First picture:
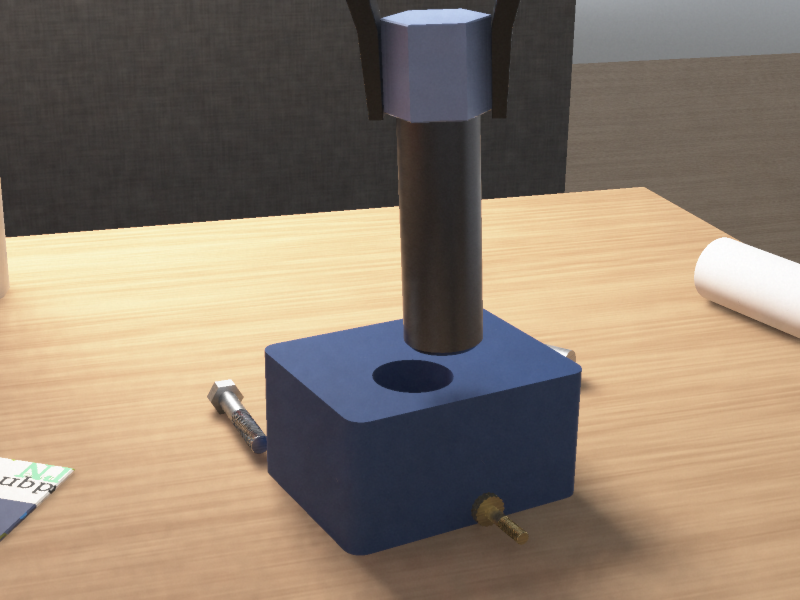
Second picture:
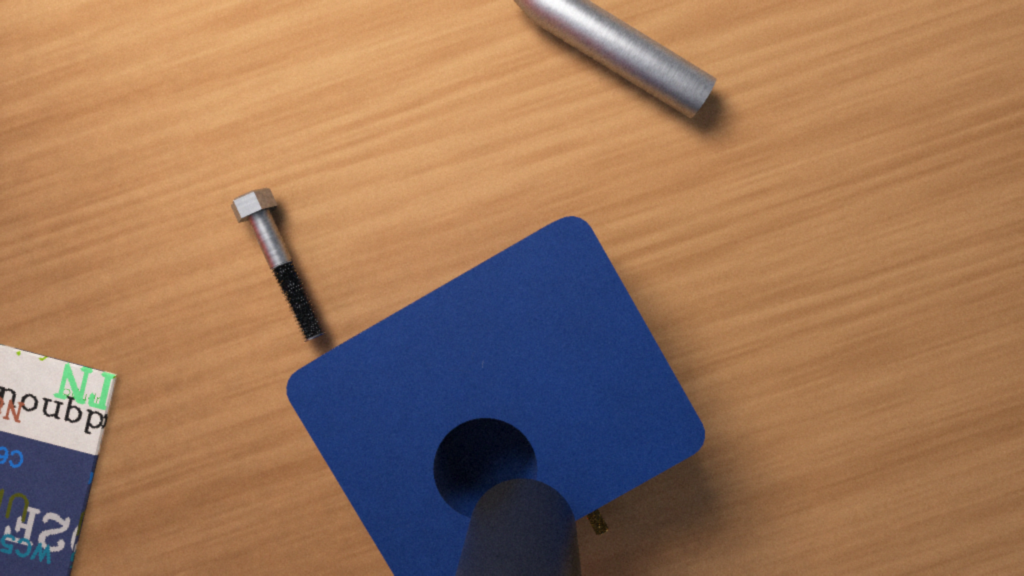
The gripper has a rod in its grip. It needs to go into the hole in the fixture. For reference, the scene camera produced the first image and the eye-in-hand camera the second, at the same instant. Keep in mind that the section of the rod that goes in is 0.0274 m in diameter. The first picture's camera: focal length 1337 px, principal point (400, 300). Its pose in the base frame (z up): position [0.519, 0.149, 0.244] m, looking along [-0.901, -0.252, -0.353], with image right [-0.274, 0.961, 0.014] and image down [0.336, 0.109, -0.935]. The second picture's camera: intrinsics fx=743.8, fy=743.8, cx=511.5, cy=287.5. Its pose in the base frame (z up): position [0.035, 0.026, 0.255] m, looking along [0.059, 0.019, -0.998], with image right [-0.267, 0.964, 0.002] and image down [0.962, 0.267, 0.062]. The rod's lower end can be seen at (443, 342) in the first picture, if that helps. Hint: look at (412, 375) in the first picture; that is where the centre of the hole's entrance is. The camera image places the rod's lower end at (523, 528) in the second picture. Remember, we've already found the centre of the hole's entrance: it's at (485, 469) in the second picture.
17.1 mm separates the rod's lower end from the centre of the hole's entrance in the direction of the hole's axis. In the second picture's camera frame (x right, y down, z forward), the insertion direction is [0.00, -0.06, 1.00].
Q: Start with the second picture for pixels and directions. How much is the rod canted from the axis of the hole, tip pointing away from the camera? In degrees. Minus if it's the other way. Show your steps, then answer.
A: If it were straight, the rod would be seen about 21° from end-on
It's seen about 21° from end-on
Its tail end leans 21 - 21 = 0°
Answer: 0

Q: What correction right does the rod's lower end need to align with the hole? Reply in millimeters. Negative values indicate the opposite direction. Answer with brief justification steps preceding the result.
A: Tip at (523, 528), hole at (485, 469)
Gap along the axis ≈ 17.1 mm
Pushed straight in, it lands at (521, 504)
Its miss has a component of 37.6 px right
Scale that way ≈ 3.57 px/mm
Offset = 37.6 / 3.57 = 10.5 mm
Answer: -10.5

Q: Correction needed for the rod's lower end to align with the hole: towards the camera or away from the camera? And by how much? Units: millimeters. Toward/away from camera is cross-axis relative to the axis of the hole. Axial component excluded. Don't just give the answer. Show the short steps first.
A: The second picture: tip at (523, 528), hole at (485, 469)
The first picture: tip at (443, 342), hole at (412, 375)
Let g be the gap along the axis, d the offset away from the second picture's camera, and s the offset to the right in the second picture
s ≈ 10.5 mm
In the second picture it looks 13.6 mm out along the axis: 0.3 g + 0.95 d - 0.08 s = 13.6
In the first picture it looks 11.6 mm out along the axis: 0.91 g - 0.41 d - 0.01 s = 11.6
Solving: g = 17.3 mm, d = 9.8 mm
Answer: towards, 9.8 mm

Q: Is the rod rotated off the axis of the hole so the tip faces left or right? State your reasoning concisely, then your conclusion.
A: Tip at (523, 528)
20 mm back along its center line: (520, 561)
If it were straight, that would be at (524, 561)
The difference has a component of 4.0 px left
At about 4.34 px/mm, that's 4.0 / 4.34 = 0.9 mm
Its tail end leans asin(0.9 / 20) = 3° that way, so its tip points right
Answer: right
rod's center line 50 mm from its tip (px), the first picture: (440, 203)
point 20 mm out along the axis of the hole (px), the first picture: (413, 323)
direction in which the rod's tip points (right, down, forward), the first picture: [0.03, 0.94, 0.35]
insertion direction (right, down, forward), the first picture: [-0.01, 0.94, 0.35]
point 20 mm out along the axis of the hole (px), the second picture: (482, 493)
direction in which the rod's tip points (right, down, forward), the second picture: [0.04, -0.06, 1.00]
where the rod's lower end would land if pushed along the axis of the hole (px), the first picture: (442, 388)

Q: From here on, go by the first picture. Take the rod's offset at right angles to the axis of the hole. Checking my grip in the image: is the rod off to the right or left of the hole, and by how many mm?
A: Right, 10.5 mm

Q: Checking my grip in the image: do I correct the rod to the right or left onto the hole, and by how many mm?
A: Left, 10.5 mm
